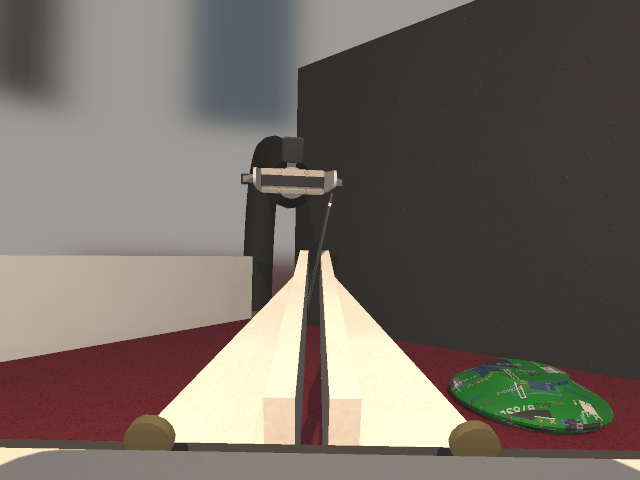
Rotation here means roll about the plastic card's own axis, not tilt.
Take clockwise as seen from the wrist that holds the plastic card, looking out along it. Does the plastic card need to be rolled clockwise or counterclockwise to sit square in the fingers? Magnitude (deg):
counterclockwise, 11°

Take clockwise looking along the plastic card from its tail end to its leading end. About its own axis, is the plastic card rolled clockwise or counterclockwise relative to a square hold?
clockwise

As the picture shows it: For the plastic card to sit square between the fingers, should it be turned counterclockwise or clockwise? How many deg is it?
counterclockwise, 11°

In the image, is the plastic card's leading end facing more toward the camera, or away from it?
away

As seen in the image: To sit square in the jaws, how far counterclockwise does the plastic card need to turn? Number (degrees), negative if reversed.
11
